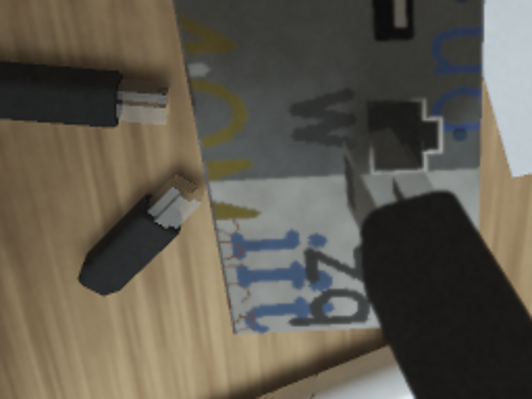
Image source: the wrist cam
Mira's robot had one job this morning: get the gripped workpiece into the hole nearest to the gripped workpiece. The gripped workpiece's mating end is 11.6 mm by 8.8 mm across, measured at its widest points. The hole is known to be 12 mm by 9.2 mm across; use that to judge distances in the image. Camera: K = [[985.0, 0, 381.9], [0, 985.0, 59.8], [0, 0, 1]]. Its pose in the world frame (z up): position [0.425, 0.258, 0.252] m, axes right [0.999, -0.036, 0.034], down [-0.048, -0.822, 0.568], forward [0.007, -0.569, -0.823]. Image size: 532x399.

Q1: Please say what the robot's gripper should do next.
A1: Swing the gripped workpiece's rear end 18 deg left, pivoting on its leading end. Move the gripped workpiece 4 mm right and 1 mm to the near side. Then push it straight in.
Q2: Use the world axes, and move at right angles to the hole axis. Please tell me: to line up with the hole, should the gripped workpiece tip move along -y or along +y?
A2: +y
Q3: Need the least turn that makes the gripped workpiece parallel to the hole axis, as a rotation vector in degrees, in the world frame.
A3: [-1, -18, 0]
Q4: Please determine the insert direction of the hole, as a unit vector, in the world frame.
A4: [0.00, 0.00, -1.00]
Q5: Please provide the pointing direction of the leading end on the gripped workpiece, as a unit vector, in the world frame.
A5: [-0.31, 0.01, -0.95]
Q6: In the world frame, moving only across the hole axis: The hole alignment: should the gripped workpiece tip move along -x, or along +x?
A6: +x
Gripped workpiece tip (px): (368, 166)
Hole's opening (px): (397, 137)
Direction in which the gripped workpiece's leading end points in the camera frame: [-0.34, -0.53, 0.77]
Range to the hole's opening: 13.5 cm
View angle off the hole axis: 39 deg
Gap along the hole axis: 5 mm
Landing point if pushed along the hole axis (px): (367, 142)
